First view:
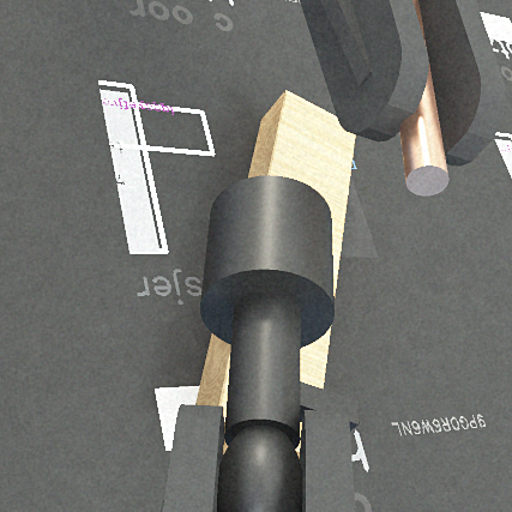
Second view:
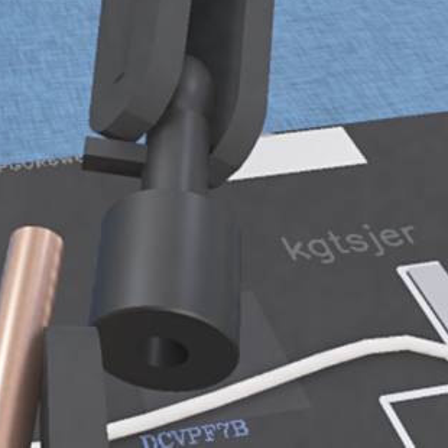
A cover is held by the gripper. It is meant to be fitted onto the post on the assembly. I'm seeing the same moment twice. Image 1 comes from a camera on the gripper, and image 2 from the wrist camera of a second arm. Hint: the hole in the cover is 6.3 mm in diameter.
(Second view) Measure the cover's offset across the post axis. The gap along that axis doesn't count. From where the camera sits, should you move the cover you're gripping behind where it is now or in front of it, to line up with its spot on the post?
In front
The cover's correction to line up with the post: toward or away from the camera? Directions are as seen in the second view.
Toward
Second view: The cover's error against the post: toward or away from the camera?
Away
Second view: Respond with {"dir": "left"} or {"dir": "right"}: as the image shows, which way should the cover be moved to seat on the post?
{"dir": "left"}
